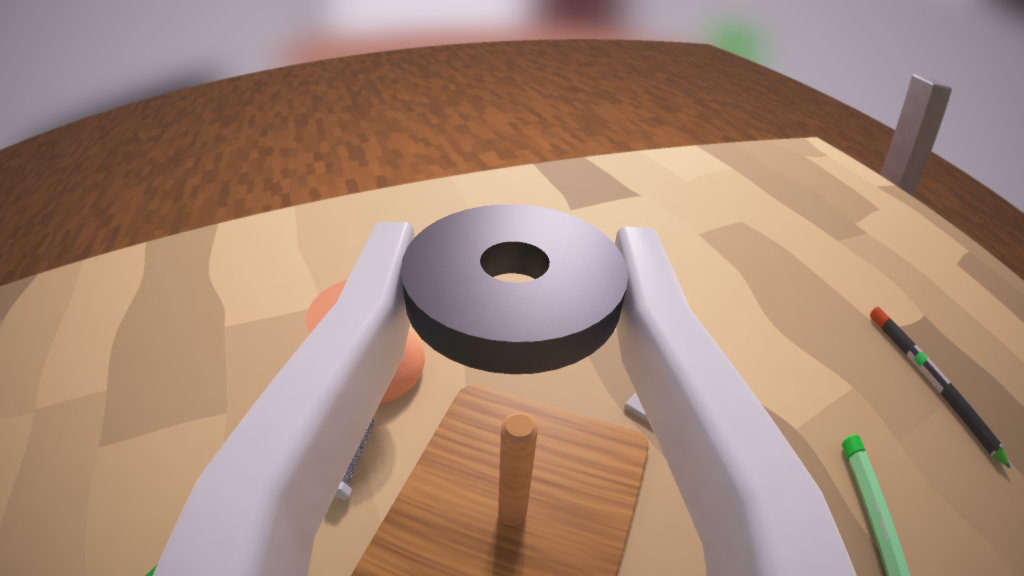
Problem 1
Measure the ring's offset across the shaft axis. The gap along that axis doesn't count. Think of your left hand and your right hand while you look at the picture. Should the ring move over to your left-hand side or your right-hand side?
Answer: It should move over to the right-hand side.
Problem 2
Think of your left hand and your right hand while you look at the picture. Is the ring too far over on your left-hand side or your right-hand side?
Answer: It's too far over on the left-hand side.
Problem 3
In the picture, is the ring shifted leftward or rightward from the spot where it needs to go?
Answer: It's shifted leftward.
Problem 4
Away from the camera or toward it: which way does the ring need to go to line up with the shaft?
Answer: away
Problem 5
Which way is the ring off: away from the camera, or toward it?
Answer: toward
